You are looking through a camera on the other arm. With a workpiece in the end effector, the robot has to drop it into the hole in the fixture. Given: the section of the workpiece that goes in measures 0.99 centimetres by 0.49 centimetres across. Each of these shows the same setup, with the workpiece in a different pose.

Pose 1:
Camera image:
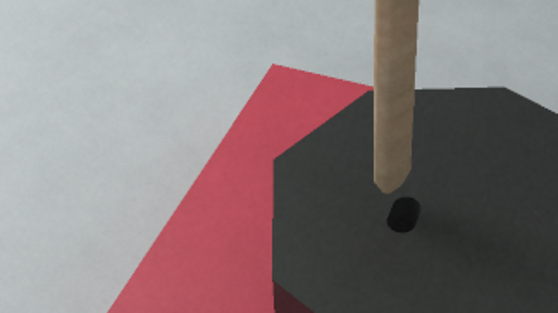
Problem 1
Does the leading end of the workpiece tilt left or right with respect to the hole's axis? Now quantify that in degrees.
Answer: 3 degrees right

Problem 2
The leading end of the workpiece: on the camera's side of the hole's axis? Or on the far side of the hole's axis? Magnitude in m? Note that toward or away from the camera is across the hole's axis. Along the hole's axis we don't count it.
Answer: 0.0027 m to the far side

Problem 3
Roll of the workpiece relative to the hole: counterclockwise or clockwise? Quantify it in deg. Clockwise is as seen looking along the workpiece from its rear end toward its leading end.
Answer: 30 degrees clockwise

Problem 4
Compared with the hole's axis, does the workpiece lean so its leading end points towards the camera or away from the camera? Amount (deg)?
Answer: 1 degree towards

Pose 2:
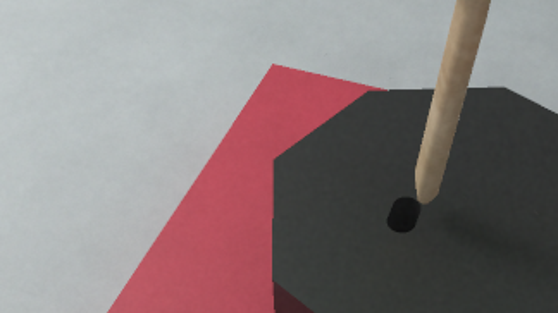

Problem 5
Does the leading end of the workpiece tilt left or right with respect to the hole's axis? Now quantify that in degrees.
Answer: 4 degrees left

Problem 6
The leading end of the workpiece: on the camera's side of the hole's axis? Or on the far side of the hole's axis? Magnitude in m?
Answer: 0.0021 m to the far side

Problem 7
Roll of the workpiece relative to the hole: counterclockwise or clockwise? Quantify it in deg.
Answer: 21 degrees counterclockwise

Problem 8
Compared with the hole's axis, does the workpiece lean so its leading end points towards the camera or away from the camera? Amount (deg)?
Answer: 1 degree towards

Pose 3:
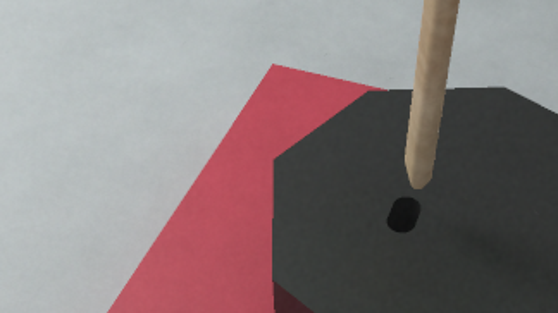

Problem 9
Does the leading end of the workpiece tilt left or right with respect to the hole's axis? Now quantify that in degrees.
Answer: 0 degrees

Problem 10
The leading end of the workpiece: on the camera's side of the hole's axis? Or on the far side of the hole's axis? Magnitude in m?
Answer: 0.0007 m to the far side

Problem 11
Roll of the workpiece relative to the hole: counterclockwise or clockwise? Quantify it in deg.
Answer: 28 degrees counterclockwise

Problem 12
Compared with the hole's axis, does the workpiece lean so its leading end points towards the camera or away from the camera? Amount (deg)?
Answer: 1 degree towards

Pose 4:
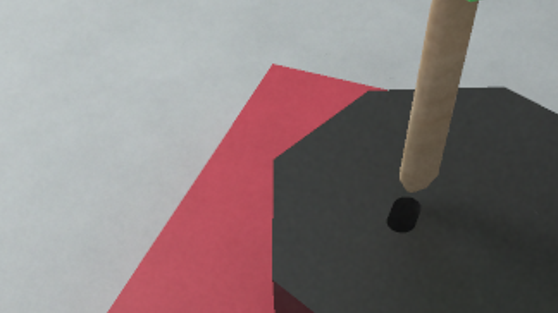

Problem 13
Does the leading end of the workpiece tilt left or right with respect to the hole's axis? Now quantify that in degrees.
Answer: 3 degrees left

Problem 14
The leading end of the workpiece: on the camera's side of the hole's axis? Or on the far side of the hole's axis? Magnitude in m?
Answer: 0.0056 m to the far side

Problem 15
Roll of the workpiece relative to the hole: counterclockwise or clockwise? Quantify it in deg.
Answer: 43 degrees clockwise

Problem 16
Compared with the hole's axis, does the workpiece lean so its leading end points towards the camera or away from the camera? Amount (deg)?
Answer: 0 degrees

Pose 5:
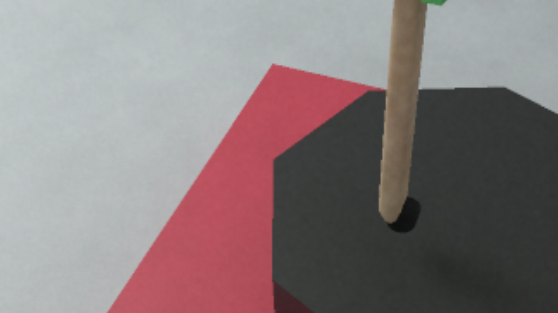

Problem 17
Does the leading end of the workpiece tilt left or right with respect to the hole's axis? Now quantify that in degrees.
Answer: 1 degree right

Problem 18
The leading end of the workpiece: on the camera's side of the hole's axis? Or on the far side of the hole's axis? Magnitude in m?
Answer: 0.0084 m to the camera's side

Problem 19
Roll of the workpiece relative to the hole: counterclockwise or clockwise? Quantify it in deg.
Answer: 0 degrees

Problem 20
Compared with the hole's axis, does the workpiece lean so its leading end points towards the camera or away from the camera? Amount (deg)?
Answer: 1 degree towards
